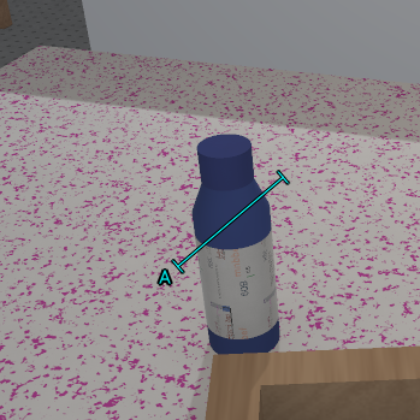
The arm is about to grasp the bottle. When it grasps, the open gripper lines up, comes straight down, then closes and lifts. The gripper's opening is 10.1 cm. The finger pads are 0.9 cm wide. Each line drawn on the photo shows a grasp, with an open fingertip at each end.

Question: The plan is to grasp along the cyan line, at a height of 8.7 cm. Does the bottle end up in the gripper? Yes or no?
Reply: Yes
